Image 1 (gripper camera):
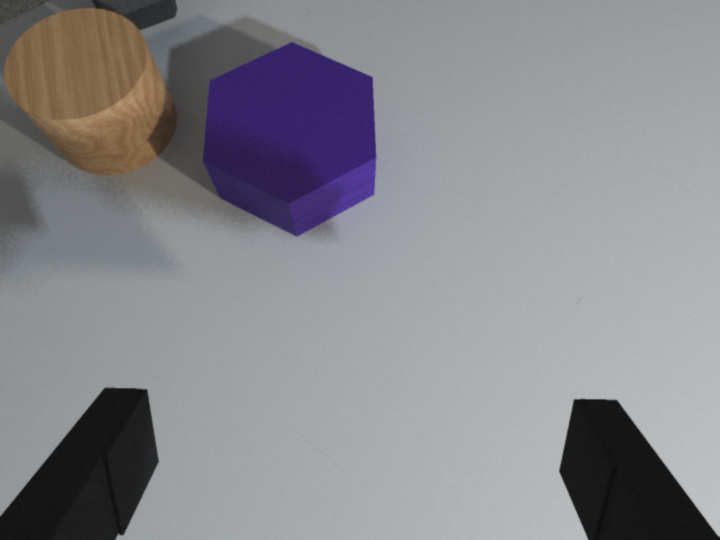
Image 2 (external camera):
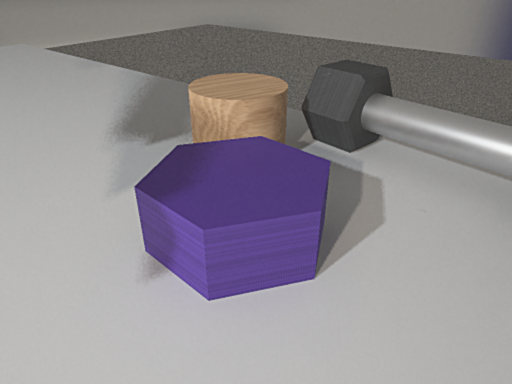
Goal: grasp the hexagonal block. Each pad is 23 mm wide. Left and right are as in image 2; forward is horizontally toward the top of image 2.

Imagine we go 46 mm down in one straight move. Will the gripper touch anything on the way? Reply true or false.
false
